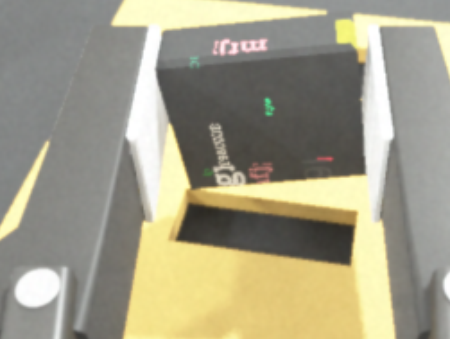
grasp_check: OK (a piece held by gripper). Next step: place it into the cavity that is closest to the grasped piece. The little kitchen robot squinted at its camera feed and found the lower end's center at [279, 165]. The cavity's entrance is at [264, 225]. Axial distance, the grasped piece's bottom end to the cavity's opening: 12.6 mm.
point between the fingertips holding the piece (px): [265, 70]
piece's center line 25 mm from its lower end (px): [258, 57]
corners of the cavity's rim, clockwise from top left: [185, 187], [358, 210], [351, 266], [167, 240]
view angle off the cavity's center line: 38 degrees
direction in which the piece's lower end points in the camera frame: [0.12, 0.73, 0.67]
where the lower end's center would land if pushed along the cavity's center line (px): [279, 210]
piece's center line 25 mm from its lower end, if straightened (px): [277, 58]

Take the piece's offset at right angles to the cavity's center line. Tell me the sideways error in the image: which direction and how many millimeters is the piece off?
Right, 2.9 mm

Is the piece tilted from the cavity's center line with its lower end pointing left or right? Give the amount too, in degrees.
right, 7 degrees

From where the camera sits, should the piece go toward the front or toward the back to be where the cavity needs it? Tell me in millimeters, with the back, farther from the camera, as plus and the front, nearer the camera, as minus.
-3.4 mm

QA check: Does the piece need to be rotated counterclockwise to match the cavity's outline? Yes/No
No

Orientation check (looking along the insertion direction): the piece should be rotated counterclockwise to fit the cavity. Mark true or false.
False
